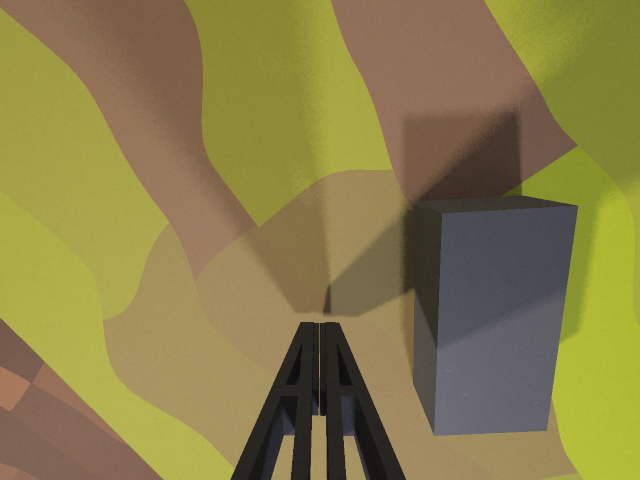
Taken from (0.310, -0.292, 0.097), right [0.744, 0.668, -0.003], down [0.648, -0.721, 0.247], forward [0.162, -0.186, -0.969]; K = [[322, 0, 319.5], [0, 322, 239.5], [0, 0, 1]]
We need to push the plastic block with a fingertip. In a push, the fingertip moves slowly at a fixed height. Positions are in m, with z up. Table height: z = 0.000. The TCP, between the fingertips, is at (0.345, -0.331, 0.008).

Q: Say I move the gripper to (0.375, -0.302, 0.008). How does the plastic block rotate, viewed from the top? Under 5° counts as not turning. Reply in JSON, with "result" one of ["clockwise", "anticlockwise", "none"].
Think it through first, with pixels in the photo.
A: The push goes from (319, 334) to (455, 328).
In the photo, it goes mostly right.
The center of mass is at (479, 312). Projected to the push's height, it's at (474, 307).
The push's line passes below the center of mass.
Pushing right, below the center of mass, turns it counterclockwise.
Answer: {"result": "anticlockwise"}

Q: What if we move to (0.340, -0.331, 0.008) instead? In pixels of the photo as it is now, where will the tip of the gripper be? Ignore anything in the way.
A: (306, 322)

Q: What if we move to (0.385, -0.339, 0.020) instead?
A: (402, 453)

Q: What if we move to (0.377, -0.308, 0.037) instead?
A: (492, 418)

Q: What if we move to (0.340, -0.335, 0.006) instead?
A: (299, 327)

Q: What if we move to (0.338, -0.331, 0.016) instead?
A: (300, 334)
